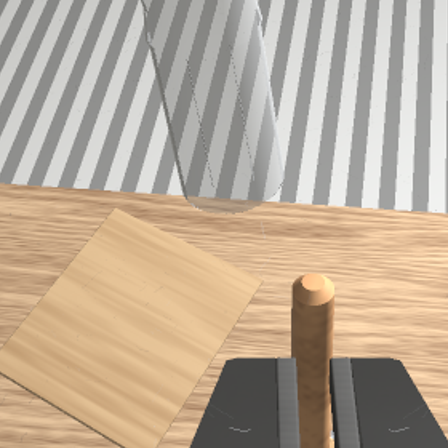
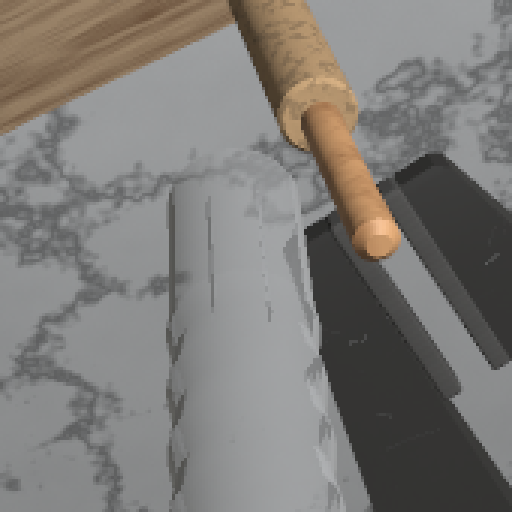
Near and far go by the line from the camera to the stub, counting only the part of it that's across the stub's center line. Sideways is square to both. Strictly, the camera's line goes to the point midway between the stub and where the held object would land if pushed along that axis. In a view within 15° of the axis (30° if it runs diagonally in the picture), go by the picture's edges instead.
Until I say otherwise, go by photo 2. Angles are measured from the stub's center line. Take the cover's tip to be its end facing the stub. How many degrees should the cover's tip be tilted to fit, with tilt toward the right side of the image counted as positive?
-7°
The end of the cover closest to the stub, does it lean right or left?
It leans right.
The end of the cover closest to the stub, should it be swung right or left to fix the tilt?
It should be swung left.
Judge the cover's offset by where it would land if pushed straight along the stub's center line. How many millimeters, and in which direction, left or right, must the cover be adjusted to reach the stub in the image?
12.3 mm, right
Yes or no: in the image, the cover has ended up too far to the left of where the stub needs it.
Yes
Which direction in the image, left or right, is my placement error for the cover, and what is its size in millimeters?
Left, 12.3 mm
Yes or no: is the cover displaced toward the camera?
Yes
